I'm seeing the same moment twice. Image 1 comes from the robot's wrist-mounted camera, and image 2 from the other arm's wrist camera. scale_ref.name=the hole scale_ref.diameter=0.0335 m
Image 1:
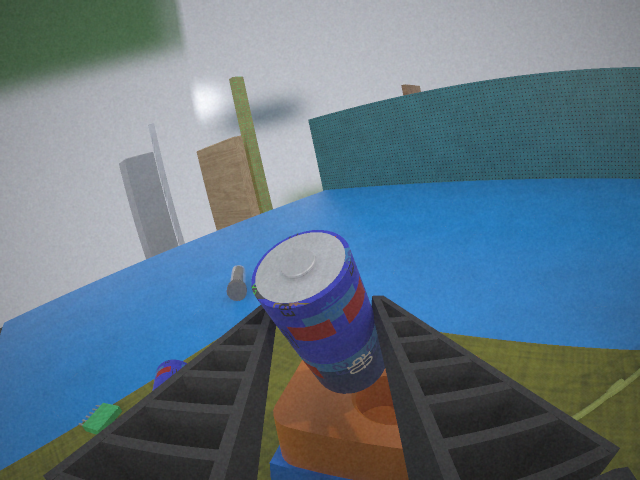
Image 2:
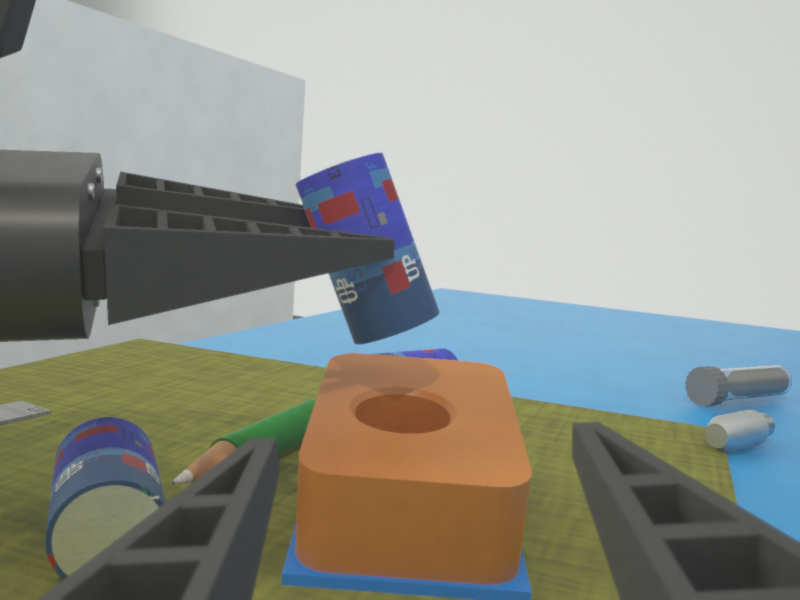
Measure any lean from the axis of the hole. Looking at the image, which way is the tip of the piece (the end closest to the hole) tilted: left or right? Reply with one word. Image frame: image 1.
right
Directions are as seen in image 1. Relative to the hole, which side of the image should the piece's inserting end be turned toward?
Left
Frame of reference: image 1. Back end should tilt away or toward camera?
away
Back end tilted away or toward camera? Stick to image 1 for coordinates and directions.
toward
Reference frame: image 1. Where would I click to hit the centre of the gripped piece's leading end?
x=350, y=359
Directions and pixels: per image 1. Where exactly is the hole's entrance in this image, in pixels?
x=390, y=395
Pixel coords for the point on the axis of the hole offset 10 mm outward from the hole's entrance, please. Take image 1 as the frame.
x=392, y=380
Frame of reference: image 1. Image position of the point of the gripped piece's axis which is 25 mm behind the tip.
x=333, y=329
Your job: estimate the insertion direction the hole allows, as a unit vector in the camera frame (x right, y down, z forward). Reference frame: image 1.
[0.06, 0.94, 0.32]
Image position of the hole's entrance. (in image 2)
x=403, y=408
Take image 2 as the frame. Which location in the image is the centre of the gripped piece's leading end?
x=397, y=328
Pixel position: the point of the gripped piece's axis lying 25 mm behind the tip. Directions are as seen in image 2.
x=373, y=263
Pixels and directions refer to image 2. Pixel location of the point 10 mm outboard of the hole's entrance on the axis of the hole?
x=405, y=382
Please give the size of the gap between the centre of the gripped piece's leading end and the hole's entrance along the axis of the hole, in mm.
22.9
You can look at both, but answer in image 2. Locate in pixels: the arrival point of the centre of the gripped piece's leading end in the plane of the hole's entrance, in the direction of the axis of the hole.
x=393, y=386
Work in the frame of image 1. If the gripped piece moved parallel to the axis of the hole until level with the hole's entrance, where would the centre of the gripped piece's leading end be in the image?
x=350, y=396
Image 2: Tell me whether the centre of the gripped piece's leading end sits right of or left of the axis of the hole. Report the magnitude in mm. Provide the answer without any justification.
4.1 mm left
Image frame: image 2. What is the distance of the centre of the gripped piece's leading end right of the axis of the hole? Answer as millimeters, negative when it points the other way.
-4.1
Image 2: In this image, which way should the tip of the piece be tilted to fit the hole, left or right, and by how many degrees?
Left, 24 degrees
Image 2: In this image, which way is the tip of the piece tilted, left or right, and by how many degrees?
Right, 24 degrees
